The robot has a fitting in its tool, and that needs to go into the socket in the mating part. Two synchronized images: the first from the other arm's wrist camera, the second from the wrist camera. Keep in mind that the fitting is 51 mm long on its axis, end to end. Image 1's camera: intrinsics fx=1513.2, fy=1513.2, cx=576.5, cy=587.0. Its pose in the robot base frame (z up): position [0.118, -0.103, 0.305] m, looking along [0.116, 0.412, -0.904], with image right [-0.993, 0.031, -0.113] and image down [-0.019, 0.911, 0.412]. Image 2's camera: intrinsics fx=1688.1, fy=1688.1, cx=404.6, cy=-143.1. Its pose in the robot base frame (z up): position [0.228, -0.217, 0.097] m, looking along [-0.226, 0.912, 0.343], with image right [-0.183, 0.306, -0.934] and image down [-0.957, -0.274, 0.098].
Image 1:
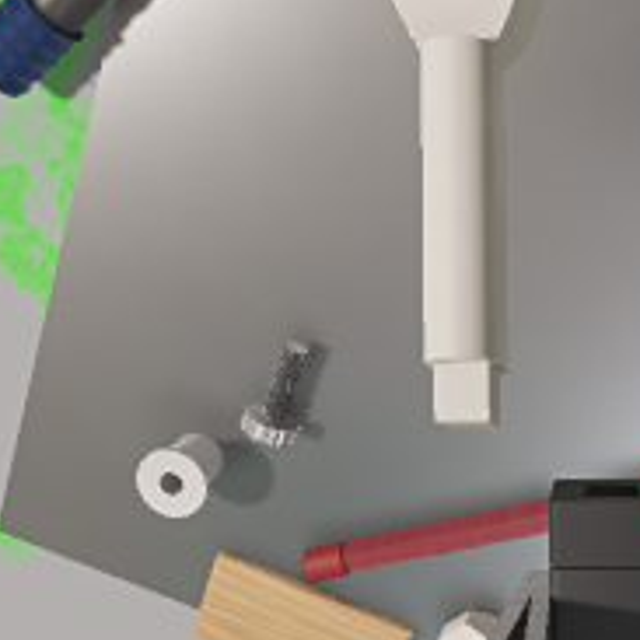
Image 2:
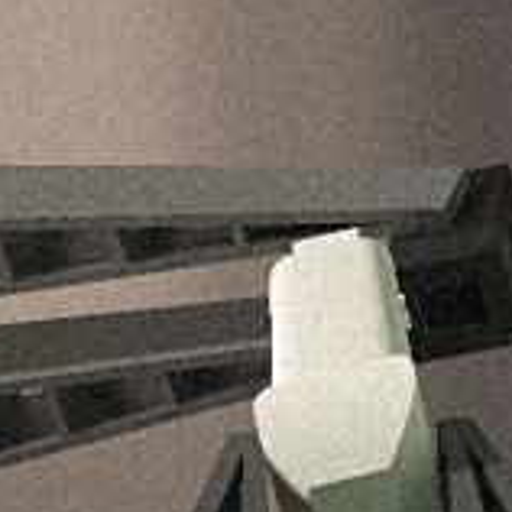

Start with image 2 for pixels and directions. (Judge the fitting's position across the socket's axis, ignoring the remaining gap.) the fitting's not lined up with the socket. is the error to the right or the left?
to the left
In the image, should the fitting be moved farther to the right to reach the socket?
Yes
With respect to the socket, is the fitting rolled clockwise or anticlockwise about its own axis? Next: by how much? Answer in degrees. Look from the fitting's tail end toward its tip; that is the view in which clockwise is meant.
4 deg clockwise
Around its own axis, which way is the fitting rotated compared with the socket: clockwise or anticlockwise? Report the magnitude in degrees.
4 deg clockwise
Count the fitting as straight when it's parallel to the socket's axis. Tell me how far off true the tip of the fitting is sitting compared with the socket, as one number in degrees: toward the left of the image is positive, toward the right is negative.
10°
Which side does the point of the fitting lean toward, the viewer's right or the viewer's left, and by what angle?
The viewer's left, 10°
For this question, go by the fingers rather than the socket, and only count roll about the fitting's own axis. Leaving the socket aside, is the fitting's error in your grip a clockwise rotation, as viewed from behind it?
No
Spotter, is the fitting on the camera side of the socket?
Yes
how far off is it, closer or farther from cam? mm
closer, 7.1 mm
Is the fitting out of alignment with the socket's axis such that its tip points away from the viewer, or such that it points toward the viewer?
Away
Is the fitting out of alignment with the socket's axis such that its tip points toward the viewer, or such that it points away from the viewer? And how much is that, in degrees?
6 deg away
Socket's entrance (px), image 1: (613, 489)
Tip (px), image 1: (468, 425)
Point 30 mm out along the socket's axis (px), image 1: (613, 178)
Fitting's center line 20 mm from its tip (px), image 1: (466, 207)
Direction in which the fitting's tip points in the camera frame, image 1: [0.01, 1.00, 0.01]
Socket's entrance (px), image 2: (452, 308)
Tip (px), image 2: (330, 254)
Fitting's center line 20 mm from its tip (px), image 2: (338, 337)
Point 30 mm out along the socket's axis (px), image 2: (427, 459)
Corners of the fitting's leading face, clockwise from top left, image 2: (293, 241), (357, 226), (366, 266), (303, 281)
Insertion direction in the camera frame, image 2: [0.11, -0.25, 0.96]
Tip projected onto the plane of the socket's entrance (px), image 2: (340, 222)
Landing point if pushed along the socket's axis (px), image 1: (470, 506)
